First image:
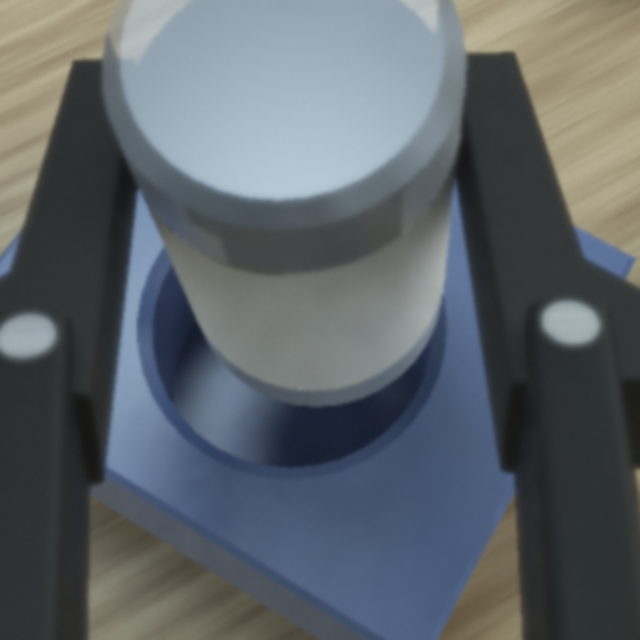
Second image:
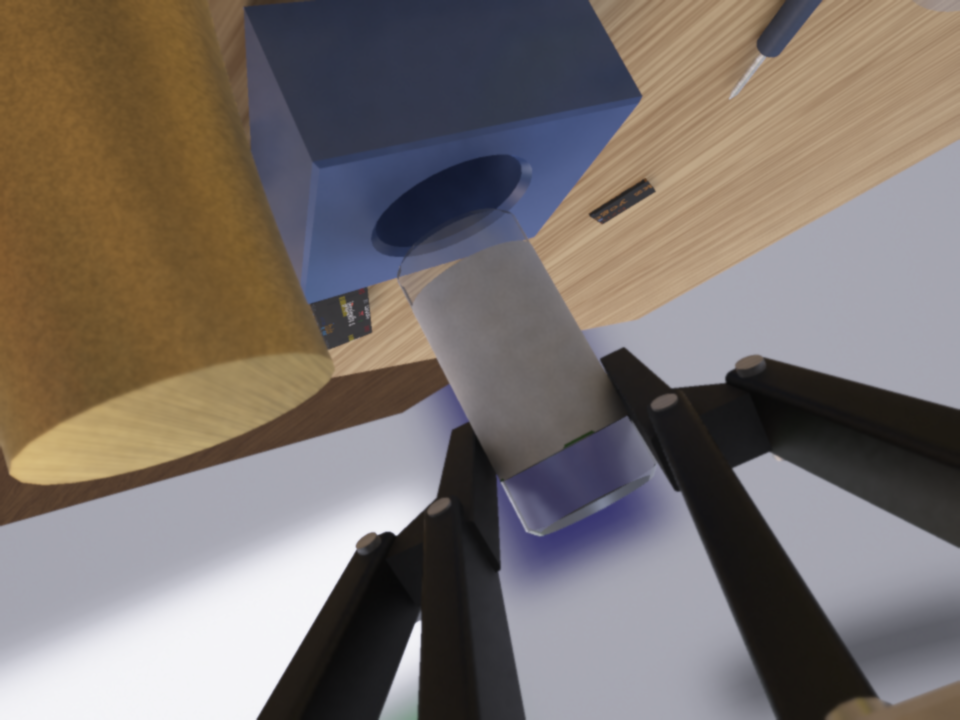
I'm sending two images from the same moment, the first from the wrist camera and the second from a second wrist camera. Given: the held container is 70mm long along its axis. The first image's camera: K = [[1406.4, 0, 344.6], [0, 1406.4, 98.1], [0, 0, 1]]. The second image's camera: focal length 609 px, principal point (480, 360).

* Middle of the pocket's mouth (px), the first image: (292, 322)
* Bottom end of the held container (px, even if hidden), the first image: (319, 287)
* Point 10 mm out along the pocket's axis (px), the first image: (291, 298)
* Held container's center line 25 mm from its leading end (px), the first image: (309, 222)
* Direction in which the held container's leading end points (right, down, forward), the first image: [0.03, 0.43, 0.90]
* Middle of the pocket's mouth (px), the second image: (453, 210)
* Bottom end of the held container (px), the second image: (454, 245)
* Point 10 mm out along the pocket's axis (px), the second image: (470, 246)
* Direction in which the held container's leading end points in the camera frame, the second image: [-0.46, -0.87, 0.20]
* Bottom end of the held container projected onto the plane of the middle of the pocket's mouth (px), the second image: (442, 221)
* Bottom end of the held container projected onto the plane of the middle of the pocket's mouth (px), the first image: (318, 303)

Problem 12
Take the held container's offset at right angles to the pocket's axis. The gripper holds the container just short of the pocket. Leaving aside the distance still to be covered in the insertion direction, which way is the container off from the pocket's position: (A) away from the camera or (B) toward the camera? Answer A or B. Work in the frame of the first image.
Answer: A

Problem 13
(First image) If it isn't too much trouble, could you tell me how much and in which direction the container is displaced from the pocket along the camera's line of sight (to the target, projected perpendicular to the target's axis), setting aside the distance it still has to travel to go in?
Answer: 2.6 mm away from the camera

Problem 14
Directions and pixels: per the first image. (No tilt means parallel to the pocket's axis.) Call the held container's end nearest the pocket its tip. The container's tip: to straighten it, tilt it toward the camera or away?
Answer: Toward, by 1.6°.

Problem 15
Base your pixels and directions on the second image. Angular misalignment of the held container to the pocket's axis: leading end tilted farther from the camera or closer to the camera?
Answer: Farther

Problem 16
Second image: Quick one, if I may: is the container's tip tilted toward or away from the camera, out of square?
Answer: Away

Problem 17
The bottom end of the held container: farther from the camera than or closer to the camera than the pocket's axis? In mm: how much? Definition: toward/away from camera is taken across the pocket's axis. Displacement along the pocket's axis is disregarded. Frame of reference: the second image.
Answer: 2.8 mm farther
